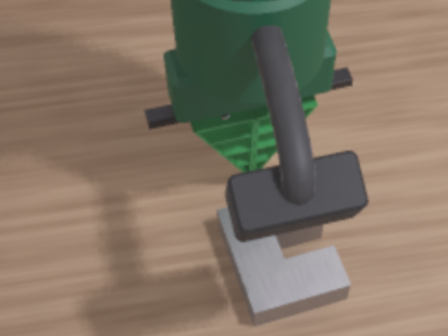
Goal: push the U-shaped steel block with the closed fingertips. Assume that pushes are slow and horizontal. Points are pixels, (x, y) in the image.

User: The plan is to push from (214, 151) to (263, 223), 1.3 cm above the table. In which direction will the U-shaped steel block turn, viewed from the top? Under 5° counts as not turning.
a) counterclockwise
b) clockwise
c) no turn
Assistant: c
